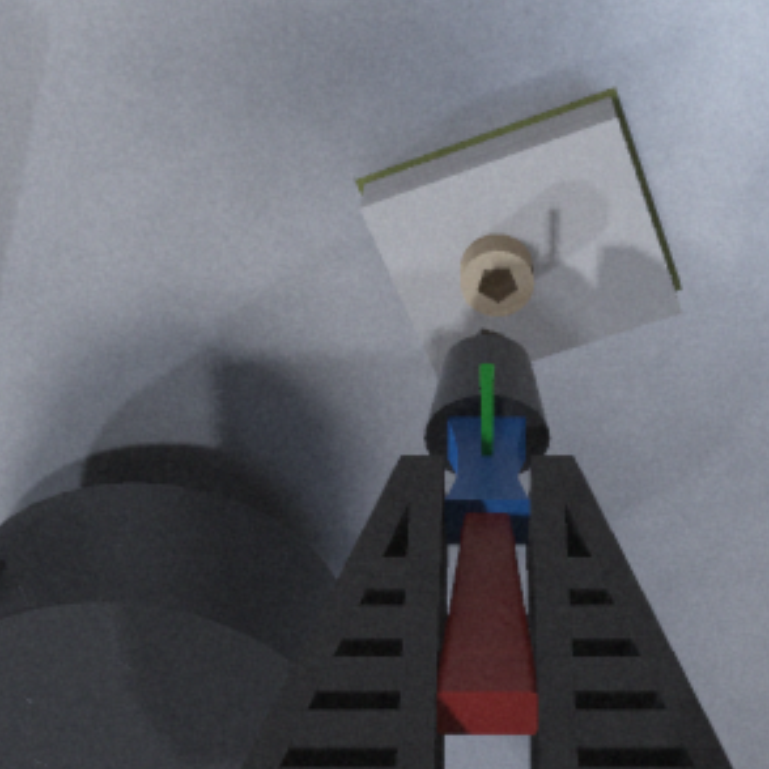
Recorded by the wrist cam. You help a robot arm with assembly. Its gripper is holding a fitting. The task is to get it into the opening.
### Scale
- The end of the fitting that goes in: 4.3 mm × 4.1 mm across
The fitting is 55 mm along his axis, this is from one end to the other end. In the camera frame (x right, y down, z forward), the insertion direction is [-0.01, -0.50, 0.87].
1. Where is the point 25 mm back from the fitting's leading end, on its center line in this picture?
(487, 477)
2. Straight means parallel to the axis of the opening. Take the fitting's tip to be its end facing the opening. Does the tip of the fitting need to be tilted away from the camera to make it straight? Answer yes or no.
yes
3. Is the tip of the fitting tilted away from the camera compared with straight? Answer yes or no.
no
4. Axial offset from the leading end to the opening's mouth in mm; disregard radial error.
10.8 mm
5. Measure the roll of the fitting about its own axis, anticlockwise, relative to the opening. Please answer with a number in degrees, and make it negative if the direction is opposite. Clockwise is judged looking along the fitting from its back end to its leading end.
-20
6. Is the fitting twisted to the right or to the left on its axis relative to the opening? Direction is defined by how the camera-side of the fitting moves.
right
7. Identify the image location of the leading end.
(487, 343)
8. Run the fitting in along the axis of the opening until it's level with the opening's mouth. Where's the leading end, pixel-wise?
(486, 299)
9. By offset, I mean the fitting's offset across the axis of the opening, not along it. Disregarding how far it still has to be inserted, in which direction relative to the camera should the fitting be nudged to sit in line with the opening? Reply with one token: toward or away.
toward
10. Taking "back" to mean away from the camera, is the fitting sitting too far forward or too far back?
too far back
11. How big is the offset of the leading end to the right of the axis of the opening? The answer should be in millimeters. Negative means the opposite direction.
-1.4
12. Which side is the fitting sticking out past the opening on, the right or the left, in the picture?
left
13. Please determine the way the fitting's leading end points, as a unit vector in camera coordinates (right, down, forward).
[0.00, -0.52, 0.85]
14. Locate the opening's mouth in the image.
(497, 284)
